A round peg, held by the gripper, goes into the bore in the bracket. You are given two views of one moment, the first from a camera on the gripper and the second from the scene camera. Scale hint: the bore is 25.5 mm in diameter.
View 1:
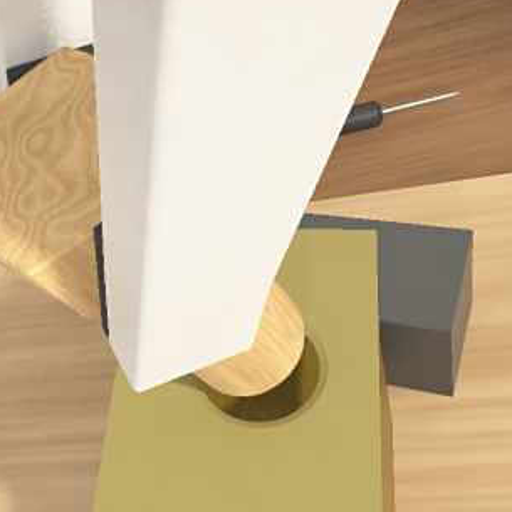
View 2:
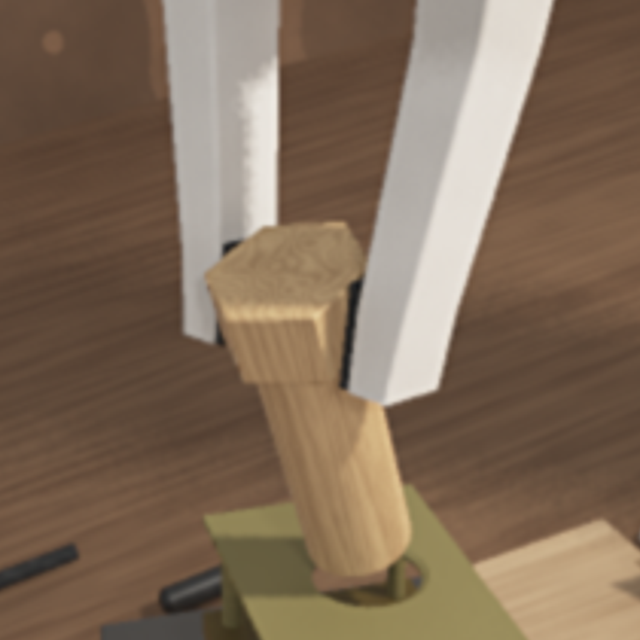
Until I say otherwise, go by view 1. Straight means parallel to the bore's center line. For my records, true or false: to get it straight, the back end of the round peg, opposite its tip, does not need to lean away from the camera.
False
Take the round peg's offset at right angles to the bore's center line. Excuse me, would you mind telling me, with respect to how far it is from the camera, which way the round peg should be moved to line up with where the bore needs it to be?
Nearer the camera
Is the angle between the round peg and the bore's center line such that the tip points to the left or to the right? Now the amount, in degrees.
17° right
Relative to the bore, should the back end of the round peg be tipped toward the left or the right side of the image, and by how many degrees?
Toward the right side, 17 degrees
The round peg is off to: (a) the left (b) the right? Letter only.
a
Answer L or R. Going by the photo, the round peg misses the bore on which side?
L
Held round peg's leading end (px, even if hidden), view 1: x=249, y=341
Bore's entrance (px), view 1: x=257, y=364
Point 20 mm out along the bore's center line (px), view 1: x=253, y=315
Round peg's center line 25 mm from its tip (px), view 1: x=202, y=298
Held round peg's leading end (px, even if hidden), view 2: x=359, y=542
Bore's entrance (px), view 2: x=366, y=572
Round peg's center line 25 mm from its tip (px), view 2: x=339, y=465
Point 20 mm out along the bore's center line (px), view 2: x=368, y=497
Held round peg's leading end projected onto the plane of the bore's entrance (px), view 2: x=359, y=571
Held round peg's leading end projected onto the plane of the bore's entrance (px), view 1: x=251, y=359
